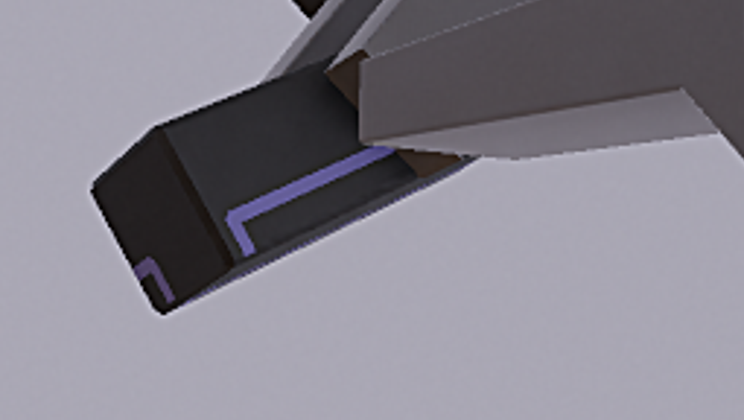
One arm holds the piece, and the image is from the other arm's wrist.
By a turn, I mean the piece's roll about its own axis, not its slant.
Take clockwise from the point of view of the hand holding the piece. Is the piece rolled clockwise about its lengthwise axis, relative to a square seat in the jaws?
Yes

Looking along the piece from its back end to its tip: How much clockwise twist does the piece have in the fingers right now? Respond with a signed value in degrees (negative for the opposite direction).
+5

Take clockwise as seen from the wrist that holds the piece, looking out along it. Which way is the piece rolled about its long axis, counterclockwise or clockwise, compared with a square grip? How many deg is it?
Clockwise, 5 degrees
